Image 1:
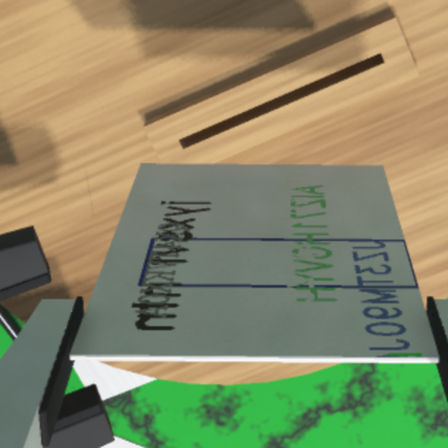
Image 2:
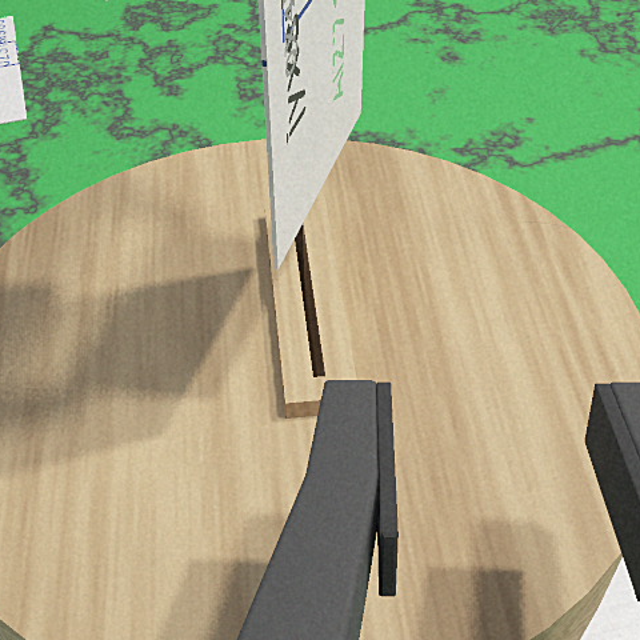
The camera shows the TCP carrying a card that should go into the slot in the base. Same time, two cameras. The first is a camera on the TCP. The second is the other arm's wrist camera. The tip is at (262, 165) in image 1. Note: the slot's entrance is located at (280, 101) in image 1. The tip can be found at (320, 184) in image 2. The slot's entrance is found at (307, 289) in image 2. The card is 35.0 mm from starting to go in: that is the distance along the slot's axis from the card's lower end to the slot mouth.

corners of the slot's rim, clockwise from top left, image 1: (178, 139), (380, 52), (385, 62), (183, 149)
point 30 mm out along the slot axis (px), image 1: (280, 136)
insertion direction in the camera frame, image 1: [0.00, -0.35, 0.94]
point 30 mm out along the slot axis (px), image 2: (304, 188)
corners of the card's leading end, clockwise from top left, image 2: (355, 116), (359, 117), (280, 265), (276, 264)
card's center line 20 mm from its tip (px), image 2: (320, 99)
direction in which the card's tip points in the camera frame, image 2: [0.03, 0.64, 0.77]
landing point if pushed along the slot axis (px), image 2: (322, 305)
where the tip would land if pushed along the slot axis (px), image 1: (263, 121)
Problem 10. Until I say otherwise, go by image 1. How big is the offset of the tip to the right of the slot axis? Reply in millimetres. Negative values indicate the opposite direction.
-4.1
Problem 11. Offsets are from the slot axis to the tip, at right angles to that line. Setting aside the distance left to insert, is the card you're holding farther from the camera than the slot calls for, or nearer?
Farther
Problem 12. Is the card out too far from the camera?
Yes
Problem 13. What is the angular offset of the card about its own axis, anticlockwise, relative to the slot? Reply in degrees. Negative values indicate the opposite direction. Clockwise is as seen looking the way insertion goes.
-24
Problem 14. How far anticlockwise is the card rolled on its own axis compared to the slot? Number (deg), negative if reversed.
-24
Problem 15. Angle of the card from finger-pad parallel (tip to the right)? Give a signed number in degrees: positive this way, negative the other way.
1
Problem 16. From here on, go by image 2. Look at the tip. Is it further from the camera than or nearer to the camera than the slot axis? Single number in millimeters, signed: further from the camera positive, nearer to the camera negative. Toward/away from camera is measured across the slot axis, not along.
-5.7
